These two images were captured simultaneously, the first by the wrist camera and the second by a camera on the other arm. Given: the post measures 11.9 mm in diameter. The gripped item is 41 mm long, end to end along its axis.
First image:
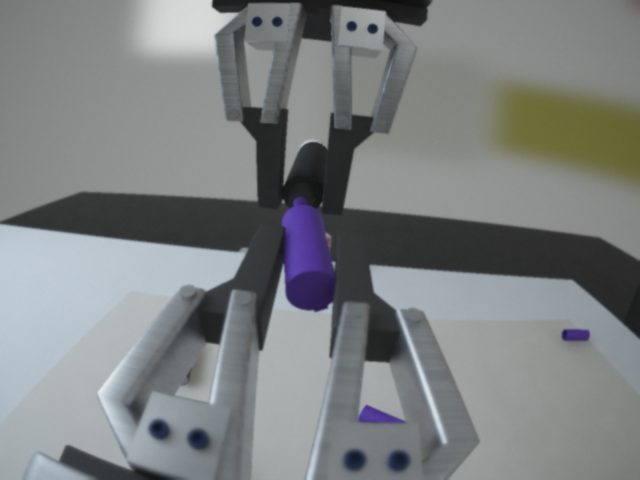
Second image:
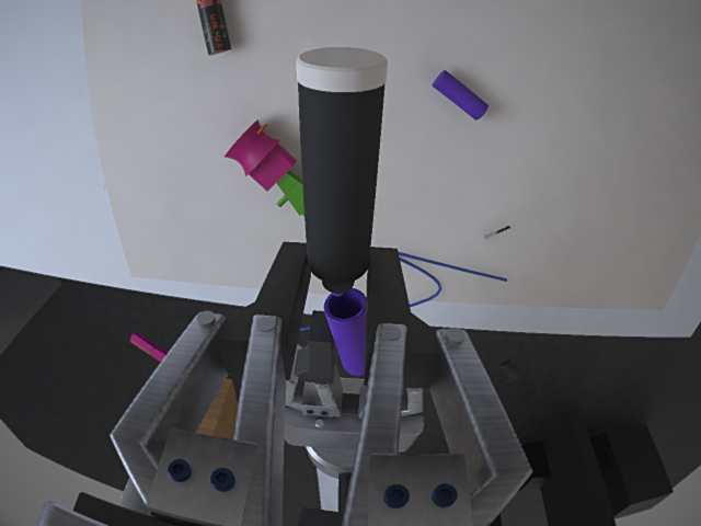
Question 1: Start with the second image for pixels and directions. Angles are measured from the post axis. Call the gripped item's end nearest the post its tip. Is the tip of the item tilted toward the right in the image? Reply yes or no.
no
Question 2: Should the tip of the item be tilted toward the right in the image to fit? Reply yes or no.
yes
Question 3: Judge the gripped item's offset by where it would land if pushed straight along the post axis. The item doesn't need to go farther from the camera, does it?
No, it doesn't.
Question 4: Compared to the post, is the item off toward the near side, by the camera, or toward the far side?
Toward the far side, 1.3 mm.
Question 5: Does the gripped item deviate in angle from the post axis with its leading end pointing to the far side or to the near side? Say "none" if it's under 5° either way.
none
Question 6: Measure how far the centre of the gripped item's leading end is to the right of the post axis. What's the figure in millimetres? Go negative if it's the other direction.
2.6
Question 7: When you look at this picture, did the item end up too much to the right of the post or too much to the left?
right
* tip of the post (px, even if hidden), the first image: (298, 209)
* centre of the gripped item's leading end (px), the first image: (302, 222)
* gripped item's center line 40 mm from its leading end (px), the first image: (311, 289)
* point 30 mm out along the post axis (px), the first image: (288, 249)
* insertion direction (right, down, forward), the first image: [0.07, -0.52, 0.85]
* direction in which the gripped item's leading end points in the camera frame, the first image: [-0.11, -0.54, 0.83]
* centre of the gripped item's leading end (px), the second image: (345, 303)
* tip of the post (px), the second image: (338, 292)
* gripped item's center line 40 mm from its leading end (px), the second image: (359, 358)
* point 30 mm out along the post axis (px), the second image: (337, 340)
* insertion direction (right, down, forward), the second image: [0.03, -0.69, -0.72]
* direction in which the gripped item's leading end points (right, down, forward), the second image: [-0.15, -0.69, -0.71]
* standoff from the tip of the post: 7.9 mm
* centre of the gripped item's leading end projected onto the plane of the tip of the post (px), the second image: (345, 289)
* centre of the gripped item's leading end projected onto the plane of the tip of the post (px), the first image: (304, 213)
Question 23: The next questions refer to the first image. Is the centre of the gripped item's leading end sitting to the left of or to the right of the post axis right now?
right
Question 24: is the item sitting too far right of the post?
yes
